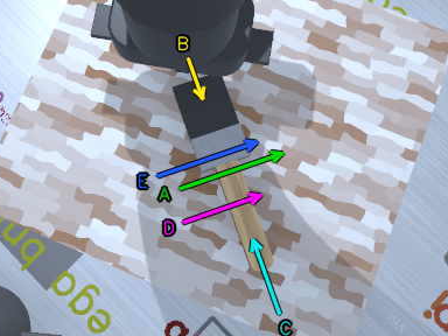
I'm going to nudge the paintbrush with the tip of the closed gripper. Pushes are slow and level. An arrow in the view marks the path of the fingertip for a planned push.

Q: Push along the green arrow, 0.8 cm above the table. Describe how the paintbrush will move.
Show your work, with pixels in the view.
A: The push goes from (180, 188) to (281, 153).
In the view, it goes mostly right.
The center of mass is at (223, 157).
The push's line passes below the center of mass.
Pushing right, below the center of mass, turns it counterclockwise.
Answer: It slides, and turns counterclockwise by about 45° (seen from above).
